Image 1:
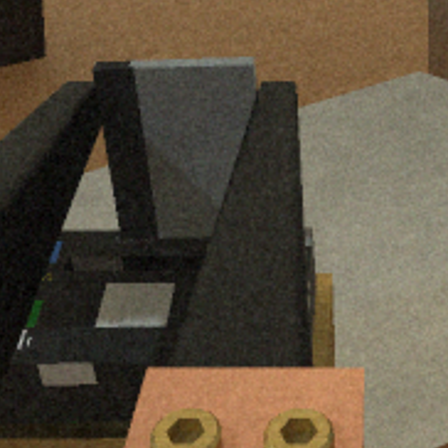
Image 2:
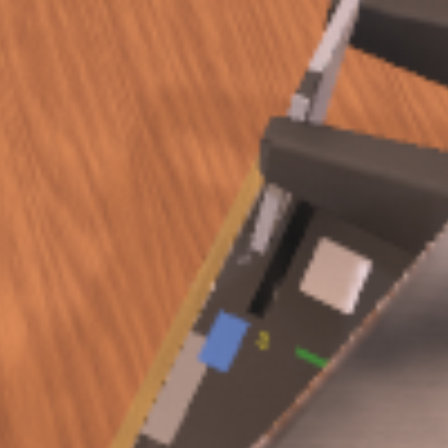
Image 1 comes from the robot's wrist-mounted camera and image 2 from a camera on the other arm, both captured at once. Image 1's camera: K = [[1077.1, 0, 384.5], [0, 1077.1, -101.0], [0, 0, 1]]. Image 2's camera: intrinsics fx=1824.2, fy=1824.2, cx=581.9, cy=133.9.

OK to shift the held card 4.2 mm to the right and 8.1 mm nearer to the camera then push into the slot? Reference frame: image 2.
Not yet. Swing the held card's tail end 8 deg to the right, pivoting on its leading end. Then make that move, and guide it straight in.
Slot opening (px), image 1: (142, 263)
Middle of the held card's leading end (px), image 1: (196, 233)
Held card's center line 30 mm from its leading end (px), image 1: (175, 73)
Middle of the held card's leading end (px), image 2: (285, 192)
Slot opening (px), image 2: (285, 253)
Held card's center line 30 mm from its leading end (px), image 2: (327, 48)
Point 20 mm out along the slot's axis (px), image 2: (333, 168)
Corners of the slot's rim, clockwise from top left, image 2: (303, 190), (320, 198), (265, 321), (246, 312)
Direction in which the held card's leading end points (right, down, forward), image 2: [-0.30, 0.65, 0.70]
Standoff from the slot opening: 2.4 mm
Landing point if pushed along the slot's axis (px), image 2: (279, 201)
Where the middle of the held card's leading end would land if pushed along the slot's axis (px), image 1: (198, 244)
